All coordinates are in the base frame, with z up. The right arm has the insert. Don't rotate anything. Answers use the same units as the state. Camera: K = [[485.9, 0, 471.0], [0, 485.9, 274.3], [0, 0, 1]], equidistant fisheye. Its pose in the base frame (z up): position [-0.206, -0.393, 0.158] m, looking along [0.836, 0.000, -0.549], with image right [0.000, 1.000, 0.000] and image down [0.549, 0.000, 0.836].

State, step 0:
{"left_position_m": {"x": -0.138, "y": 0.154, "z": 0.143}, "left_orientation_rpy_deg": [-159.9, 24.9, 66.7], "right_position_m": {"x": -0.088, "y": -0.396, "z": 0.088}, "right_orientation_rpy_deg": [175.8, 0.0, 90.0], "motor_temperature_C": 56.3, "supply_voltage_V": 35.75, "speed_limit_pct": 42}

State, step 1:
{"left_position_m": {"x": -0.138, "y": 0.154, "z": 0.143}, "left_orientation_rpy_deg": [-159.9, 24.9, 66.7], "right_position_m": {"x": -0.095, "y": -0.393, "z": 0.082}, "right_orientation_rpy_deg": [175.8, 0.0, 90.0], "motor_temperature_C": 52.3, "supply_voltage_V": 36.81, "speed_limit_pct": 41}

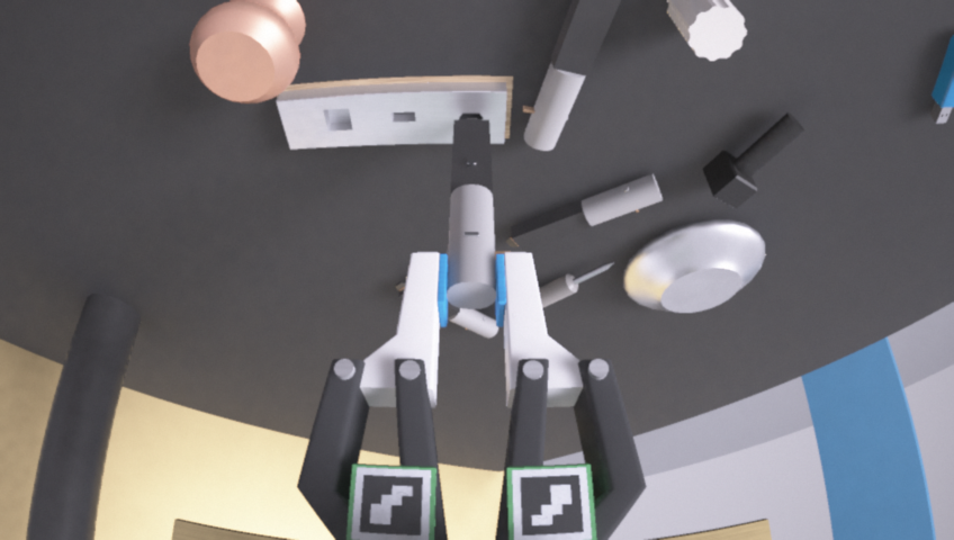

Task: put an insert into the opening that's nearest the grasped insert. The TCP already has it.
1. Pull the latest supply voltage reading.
36.81 V
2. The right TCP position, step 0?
{"x": -0.088, "y": -0.396, "z": 0.088}
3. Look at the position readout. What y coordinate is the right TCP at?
-0.393
